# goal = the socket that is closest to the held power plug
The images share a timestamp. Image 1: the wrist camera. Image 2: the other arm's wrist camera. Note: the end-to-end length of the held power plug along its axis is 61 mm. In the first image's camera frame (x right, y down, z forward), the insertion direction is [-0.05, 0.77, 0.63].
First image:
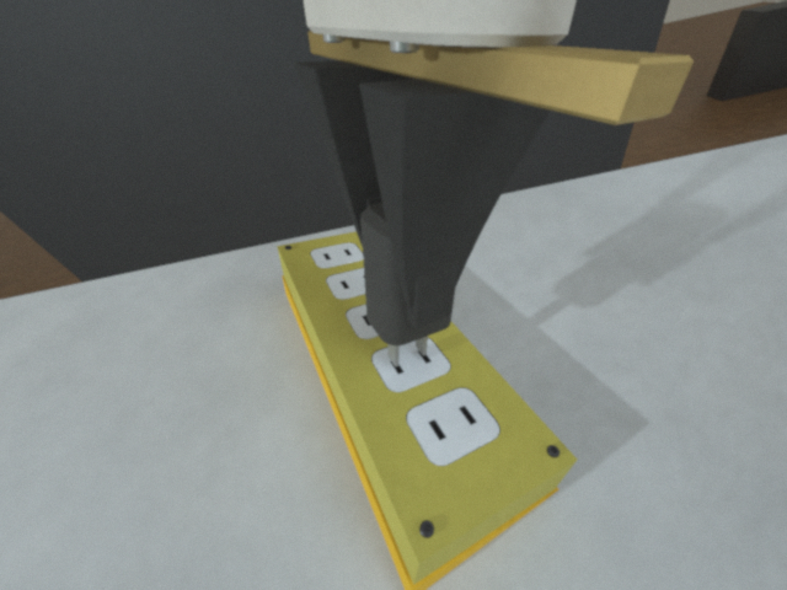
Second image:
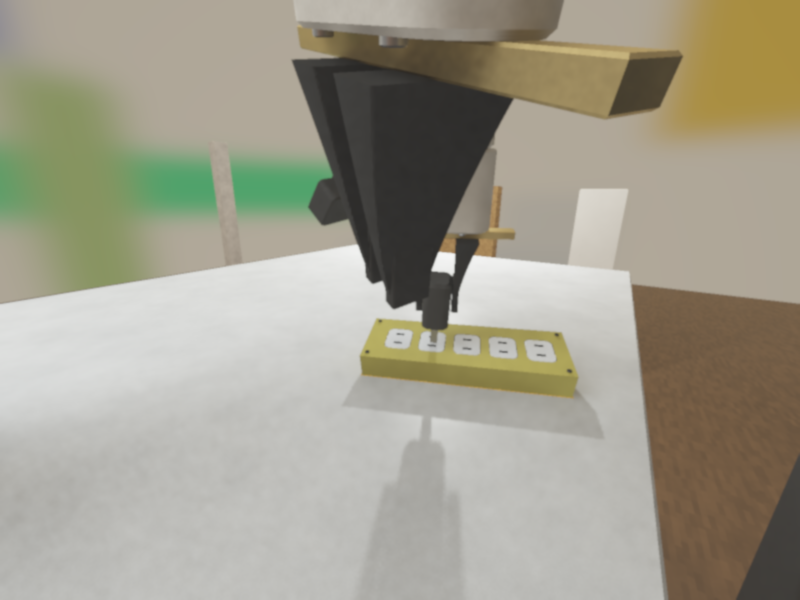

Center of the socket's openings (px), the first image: (410, 361)
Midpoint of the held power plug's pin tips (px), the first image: (407, 356)
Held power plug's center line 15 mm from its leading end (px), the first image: (408, 328)
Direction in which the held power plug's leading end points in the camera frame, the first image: [-0.03, 0.80, 0.60]
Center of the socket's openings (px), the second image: (432, 341)
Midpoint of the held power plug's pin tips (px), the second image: (434, 338)
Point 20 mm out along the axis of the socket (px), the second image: (432, 322)
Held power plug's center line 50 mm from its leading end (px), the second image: (437, 289)
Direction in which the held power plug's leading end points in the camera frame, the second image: [0.00, 0.86, 0.51]
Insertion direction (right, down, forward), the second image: [0.04, 0.86, 0.51]
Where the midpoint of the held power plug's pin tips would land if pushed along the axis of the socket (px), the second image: (433, 340)
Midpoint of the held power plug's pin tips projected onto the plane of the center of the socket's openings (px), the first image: (407, 360)
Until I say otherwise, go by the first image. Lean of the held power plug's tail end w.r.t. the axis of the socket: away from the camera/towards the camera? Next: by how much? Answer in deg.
Away, 2°
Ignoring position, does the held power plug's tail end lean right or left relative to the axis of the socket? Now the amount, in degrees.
Left, 1°
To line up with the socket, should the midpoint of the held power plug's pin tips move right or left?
Right
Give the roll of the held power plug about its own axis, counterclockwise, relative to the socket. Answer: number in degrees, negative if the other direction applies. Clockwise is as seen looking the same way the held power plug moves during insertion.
+2
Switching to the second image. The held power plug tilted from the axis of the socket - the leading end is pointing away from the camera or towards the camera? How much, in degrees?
0°
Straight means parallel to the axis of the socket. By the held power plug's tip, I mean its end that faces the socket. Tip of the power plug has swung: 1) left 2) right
1
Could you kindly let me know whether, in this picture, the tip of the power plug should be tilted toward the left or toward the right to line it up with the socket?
The tip should be tilted toward the right.
